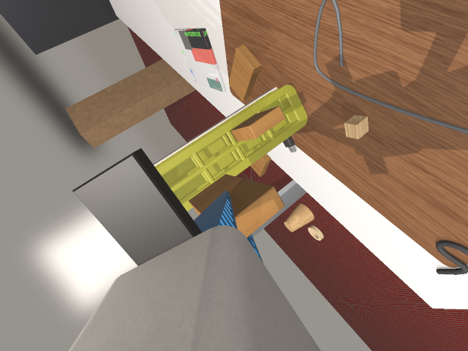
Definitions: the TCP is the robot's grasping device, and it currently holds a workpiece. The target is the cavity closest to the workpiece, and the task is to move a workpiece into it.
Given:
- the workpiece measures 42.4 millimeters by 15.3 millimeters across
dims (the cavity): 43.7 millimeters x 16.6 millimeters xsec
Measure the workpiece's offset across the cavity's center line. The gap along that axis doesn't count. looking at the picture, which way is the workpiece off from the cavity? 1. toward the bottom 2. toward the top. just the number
2
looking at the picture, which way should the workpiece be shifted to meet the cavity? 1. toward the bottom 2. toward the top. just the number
1
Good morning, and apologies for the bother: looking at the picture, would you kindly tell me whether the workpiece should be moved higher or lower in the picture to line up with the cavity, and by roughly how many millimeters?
Lower, by 2.6 mm
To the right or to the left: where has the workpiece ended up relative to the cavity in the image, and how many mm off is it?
To the right, 6.1 mm
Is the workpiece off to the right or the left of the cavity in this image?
The right
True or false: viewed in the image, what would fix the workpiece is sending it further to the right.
False
